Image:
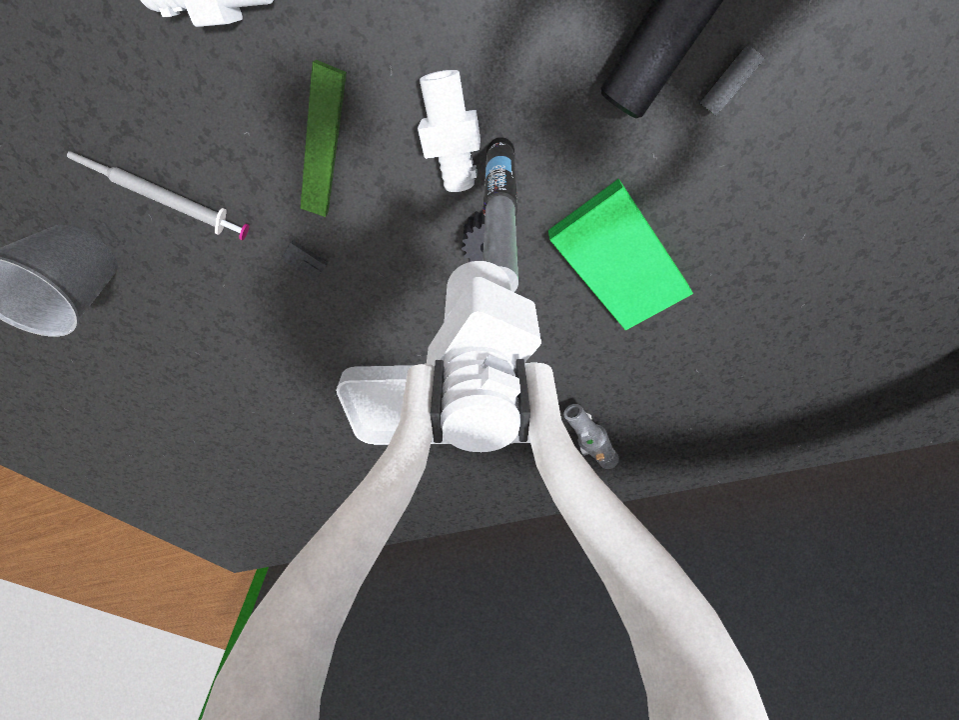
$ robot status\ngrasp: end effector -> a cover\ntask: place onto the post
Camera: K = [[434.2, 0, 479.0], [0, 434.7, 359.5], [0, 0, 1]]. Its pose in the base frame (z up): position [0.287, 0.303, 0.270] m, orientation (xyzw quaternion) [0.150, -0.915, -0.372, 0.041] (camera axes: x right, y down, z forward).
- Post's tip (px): (499, 282)
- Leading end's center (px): (478, 288)
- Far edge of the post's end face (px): (499, 297)
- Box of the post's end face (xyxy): [481, 266, 518, 297]
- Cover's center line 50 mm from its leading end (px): (480, 406)
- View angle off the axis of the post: 34°
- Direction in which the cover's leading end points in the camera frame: [-0.01, -0.69, 0.72]
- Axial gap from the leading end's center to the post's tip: 1.59 cm
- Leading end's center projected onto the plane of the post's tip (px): (480, 262)

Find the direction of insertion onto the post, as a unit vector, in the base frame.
[0.00, 0.00, -1.00]

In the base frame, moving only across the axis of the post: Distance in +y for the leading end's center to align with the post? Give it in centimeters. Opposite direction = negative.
0.57

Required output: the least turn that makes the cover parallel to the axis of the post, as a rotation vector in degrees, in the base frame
[-1, 2, 0]

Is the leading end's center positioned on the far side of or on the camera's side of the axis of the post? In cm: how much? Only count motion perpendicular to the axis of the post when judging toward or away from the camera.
Camera's side, 0.81 cm

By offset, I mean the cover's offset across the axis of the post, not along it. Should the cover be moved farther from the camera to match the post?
Yes

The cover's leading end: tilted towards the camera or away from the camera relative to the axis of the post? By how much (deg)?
0°

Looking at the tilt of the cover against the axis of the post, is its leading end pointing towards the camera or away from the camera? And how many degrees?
0°

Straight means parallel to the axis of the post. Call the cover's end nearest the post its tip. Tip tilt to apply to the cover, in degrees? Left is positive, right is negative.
-3°

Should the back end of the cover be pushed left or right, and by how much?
Left, 3°
